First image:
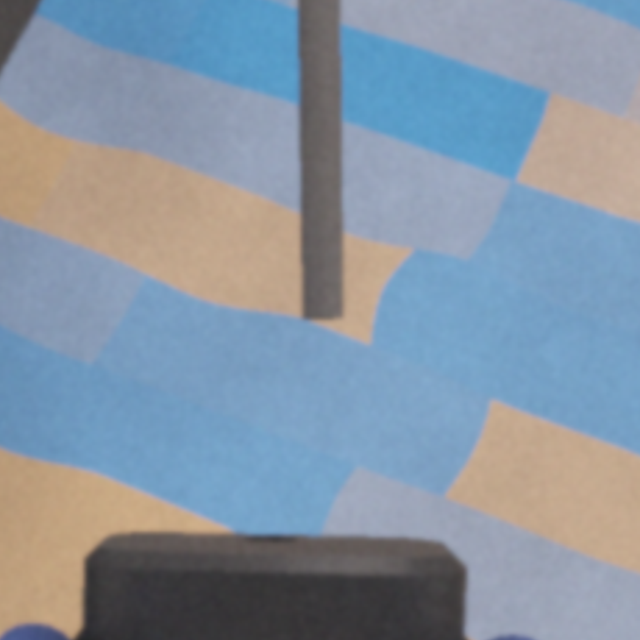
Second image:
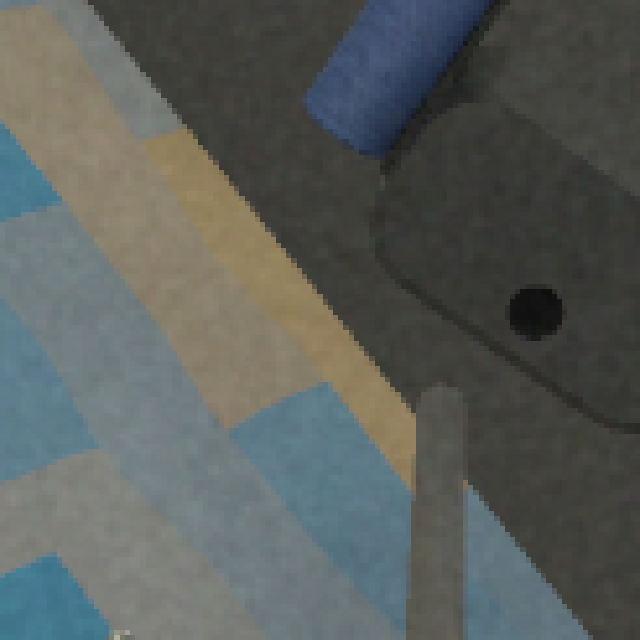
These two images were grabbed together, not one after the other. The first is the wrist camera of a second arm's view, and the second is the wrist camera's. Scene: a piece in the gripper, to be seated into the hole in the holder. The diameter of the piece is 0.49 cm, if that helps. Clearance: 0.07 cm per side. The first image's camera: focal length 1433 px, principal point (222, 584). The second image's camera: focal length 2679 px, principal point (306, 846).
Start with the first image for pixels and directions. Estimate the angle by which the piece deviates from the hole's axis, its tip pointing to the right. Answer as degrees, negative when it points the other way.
2.3
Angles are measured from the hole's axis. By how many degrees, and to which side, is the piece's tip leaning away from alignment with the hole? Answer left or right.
2.3 degrees, right
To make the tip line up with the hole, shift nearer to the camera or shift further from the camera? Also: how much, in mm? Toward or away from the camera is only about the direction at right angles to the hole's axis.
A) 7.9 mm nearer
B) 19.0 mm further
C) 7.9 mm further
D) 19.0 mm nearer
A
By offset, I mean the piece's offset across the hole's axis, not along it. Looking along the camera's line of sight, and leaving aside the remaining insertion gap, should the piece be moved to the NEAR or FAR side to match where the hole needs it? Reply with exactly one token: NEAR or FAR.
NEAR
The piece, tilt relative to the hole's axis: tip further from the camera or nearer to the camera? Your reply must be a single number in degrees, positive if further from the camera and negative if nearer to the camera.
1.2
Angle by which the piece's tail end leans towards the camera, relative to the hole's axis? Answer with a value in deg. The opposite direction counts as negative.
1.2
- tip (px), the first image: (322, 319)
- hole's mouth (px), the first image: (270, 538)
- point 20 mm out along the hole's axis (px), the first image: (274, 361)
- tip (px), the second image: (441, 407)
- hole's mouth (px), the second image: (535, 312)
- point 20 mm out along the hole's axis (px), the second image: (531, 364)
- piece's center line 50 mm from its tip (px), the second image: (436, 584)
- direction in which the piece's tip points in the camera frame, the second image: [0.05, -0.45, 0.89]
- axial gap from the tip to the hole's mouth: 25.1 mm
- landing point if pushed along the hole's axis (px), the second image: (453, 340)
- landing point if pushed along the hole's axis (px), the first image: (316, 532)
